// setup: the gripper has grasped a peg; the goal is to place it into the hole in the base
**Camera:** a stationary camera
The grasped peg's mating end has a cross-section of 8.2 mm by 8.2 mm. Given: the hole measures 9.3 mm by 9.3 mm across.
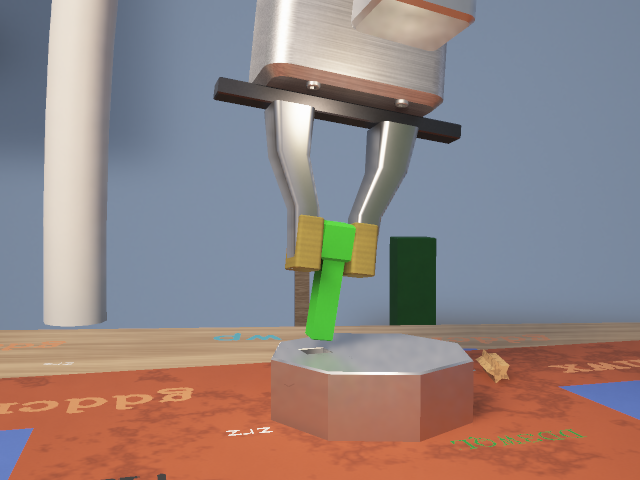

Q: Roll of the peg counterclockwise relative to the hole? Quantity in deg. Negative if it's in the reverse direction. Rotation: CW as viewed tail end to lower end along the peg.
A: -3

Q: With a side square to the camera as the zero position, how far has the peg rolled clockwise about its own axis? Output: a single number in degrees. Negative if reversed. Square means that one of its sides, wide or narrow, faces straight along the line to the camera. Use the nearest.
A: -19

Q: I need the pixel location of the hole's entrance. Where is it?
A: (315, 350)

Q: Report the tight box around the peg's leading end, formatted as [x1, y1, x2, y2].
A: [306, 334, 330, 341]

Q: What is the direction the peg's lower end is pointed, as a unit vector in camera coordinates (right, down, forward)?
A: [-0.15, 0.99, 0.07]

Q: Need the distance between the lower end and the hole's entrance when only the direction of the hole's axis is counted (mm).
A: 4 mm

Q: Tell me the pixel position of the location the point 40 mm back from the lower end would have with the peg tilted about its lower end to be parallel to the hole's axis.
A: (318, 229)

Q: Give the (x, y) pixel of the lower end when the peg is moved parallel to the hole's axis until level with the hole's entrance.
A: (318, 347)
